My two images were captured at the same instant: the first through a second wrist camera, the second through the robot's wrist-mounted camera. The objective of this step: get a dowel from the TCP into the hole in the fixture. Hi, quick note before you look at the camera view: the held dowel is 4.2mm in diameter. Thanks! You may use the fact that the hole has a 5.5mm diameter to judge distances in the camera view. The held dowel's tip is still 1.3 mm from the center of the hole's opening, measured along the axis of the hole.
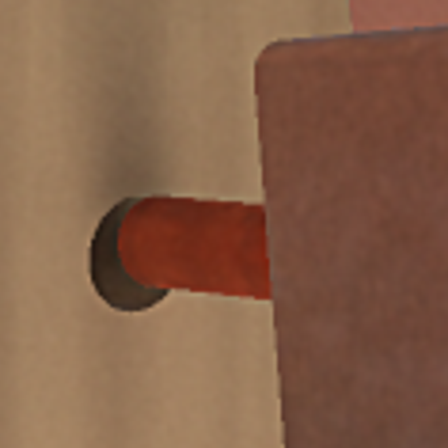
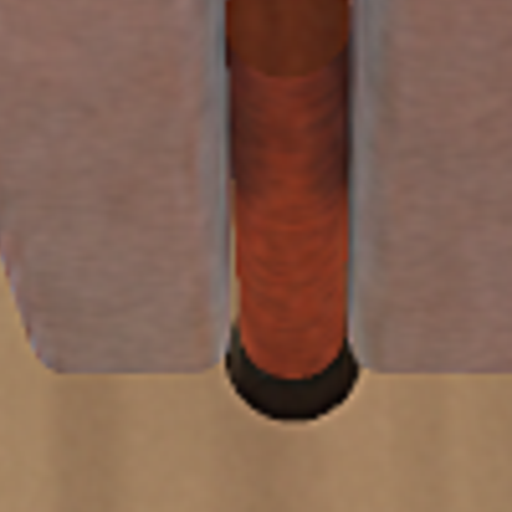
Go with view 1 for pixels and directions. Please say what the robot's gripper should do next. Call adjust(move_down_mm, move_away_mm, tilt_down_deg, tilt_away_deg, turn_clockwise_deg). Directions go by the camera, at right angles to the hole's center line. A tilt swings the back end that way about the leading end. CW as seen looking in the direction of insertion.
adjust(0.7, 0.3, 5, 2, 0)
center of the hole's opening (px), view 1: [137, 253]
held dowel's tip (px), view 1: [155, 241]
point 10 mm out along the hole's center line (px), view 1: [287, 291]
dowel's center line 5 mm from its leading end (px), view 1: [229, 248]
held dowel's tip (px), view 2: [292, 327]
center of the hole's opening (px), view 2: [293, 354]
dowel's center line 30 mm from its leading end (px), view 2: [287, 41]
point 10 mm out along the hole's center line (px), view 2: [293, 297]
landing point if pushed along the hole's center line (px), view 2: [292, 334]
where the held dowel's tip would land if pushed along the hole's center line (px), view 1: [136, 236]
